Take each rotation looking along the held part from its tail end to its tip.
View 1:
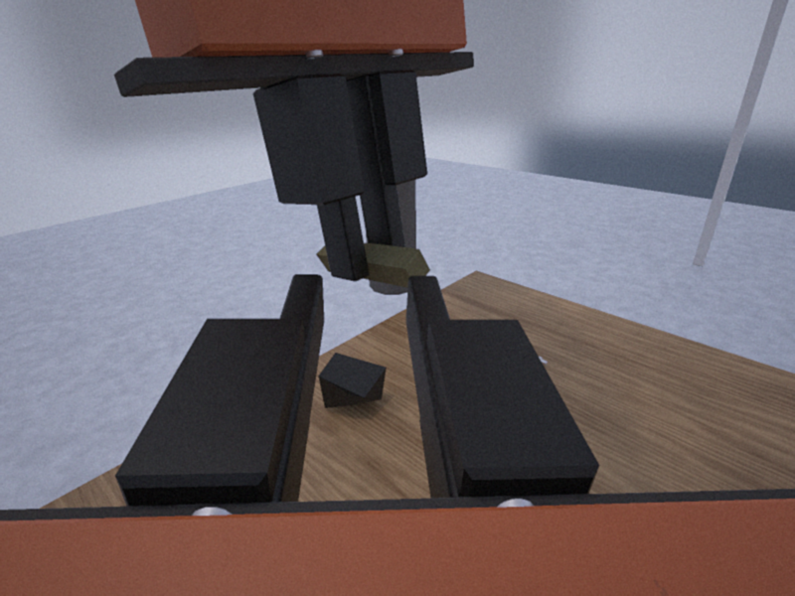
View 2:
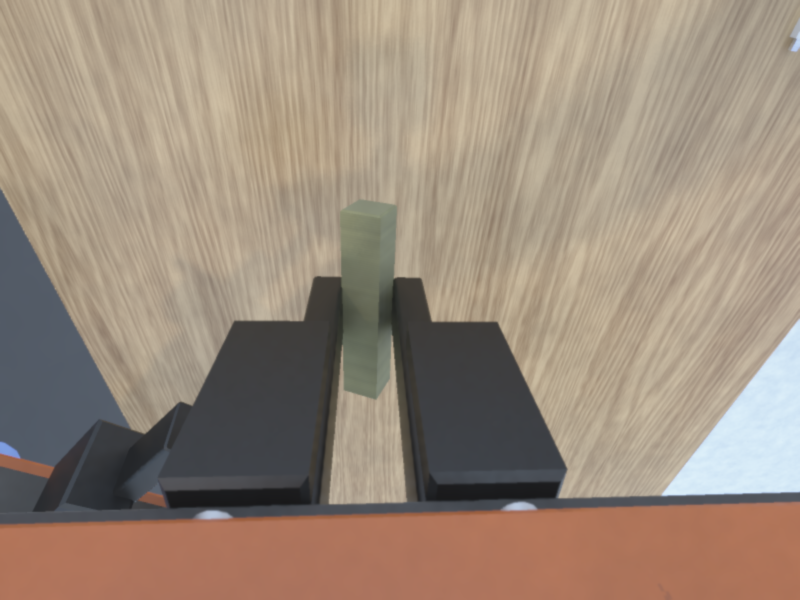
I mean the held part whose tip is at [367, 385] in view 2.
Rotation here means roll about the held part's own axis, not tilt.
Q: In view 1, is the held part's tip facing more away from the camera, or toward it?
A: Toward

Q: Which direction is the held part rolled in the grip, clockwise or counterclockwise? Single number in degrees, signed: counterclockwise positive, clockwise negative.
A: -24
